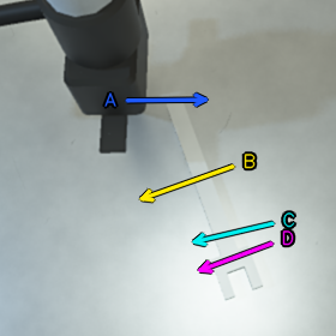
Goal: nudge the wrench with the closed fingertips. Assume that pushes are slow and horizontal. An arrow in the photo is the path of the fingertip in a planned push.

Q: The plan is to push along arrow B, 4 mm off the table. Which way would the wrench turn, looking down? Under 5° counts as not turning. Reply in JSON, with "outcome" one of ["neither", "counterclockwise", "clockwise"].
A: {"outcome": "counterclockwise"}
